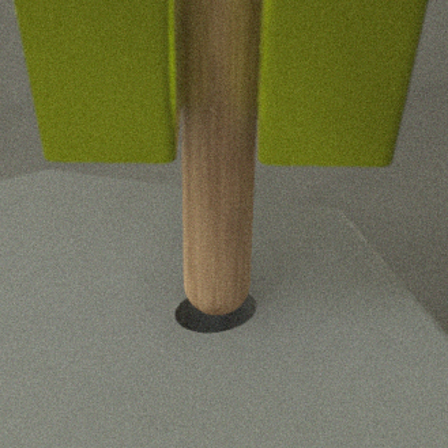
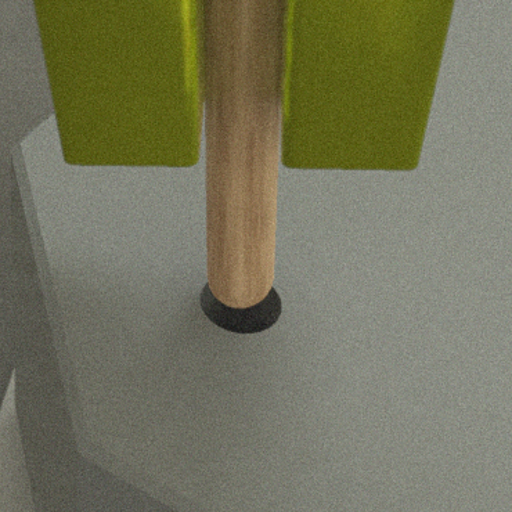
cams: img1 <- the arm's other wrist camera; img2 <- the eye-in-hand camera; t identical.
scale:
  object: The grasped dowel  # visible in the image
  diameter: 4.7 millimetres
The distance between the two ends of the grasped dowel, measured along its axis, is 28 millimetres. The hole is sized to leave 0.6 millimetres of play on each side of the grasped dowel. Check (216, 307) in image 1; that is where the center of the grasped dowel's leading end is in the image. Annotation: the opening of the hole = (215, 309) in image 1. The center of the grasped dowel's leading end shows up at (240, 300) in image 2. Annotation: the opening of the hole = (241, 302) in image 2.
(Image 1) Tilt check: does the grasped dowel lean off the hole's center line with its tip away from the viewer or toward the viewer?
away
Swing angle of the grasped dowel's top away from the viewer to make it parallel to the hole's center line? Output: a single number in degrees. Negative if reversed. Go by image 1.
+8
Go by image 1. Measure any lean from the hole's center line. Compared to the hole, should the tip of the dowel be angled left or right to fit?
Right.
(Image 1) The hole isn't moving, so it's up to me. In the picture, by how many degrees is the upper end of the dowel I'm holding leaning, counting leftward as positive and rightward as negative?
-7°
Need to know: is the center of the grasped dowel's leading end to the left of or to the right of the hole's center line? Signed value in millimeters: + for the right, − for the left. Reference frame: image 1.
+0.1
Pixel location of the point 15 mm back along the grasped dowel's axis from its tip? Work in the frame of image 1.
(219, 121)
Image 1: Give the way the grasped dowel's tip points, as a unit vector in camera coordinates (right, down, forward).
[0.01, 0.71, 0.71]
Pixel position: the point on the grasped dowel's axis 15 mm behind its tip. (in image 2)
(242, 112)
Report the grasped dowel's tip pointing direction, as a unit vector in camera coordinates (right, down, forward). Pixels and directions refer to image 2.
[0.01, 0.71, 0.71]
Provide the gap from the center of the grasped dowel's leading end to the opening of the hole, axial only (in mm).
0.2 mm
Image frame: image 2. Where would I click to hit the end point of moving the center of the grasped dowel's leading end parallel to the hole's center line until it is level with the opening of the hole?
(239, 302)
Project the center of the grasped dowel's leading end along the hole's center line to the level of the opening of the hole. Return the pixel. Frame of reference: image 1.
(217, 309)
